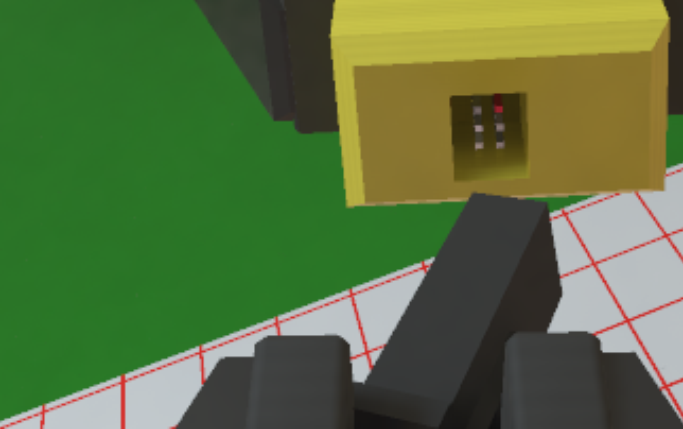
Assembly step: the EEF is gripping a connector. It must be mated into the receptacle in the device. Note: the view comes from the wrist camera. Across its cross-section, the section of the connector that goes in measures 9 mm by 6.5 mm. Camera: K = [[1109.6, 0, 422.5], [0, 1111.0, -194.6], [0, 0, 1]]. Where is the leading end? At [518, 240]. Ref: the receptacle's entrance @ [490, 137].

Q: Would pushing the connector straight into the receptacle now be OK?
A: Not yet. Tilt the connector's rear end 24° right, pivoting on its leading end. Twist it 7° clockwise, as seen from its rear end. Move the connector 1.5 mm left and 0.7 mm to the near side. Then guide it straight in.
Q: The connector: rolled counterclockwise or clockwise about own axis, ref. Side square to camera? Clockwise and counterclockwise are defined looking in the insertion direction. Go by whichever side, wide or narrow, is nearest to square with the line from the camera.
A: Counterclockwise
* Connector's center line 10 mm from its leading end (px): [475, 330]
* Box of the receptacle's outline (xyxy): [449, 92, 529, 181]
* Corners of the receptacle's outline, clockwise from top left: [449, 96], [526, 92], [529, 178], [454, 181]
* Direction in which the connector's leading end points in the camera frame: [0.40, -0.34, 0.85]
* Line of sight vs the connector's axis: 45°
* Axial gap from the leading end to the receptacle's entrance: 12.7 mm
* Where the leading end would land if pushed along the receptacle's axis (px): [507, 142]
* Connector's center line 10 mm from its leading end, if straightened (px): [530, 337]
